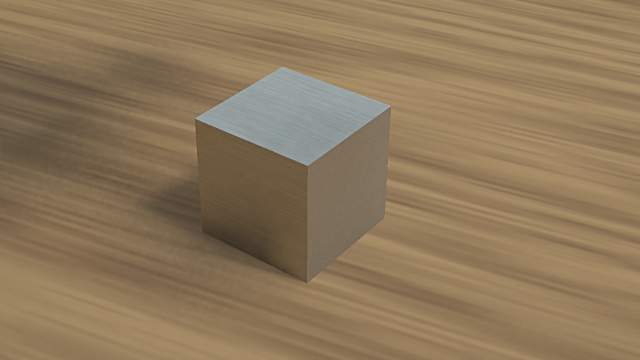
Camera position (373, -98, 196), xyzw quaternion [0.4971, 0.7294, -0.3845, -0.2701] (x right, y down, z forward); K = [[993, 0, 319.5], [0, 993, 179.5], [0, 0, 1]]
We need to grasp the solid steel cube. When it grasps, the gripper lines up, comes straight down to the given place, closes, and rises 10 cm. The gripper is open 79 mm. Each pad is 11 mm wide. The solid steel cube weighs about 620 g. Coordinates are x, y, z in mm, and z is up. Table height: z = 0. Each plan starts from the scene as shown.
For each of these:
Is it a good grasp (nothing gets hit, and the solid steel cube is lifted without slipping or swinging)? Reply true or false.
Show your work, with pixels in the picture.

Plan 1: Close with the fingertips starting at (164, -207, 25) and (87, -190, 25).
Open fingertips: (222, 217) and (363, 106)
Their height above the table: 25 mm
Way in: clear.
The fingers overlap it by 18 mm from their tips.
Width at the pads: 43 mm
Once gripped, the pads press on it head-on.
Weight: about 620 g
Center of mass: (294, 170), 1 mm horizontally from the middle of where it's gripped
The pads can hold that.
Answer: true

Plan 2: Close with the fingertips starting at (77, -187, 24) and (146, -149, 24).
Open fingertips: (378, 96) and (429, 229)
Their height above the table: 24 mm
Way in: clear.
The fingers overlap it by 18 mm from their tips.
They meet a corner or a slope.
That's too steep for friction to hold.
Answer: false

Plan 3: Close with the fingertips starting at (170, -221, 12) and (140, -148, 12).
Open fingertips: (172, 254) and (435, 251)
Their height above the table: 12 mm
Way in: clear.
The fingers overlap it by 31 mm from their tips.
They meet a corner or a slope.
That's too steep for friction to hold.
Answer: false

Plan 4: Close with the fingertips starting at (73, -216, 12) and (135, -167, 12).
Open fingertips: (307, 106) and (383, 228)
Their height above the table: 12 mm
Way in: clear.
The fingers overlap it by 31 mm from their tips.
They meet a corner or a slope.
That's too steep for friction to hold.
Answer: false

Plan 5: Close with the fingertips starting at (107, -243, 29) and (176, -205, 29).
Open fingertips: (199, 94) and (210, 231)
Their height above the table: 29 mm
Way in: clear.
The fingers overlap it by 14 mm from their tips.
They meet a corner or a slope.
That's too steep for friction to hold.
Answer: false

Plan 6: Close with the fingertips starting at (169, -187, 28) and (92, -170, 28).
Open fingertips: (277, 236) and (414, 119)
Their height above the table: 28 mm
Way in: clear.
The fingers overlap it by 15 mm from their tips.
Width at the pads: 43 mm
Once gripped, the pads press on it head-on.
Weight: about 620 g
Center of mass: (294, 170), 20 mm horizontally from the middle of where it's gripped
The pads can hold that.
Answer: true
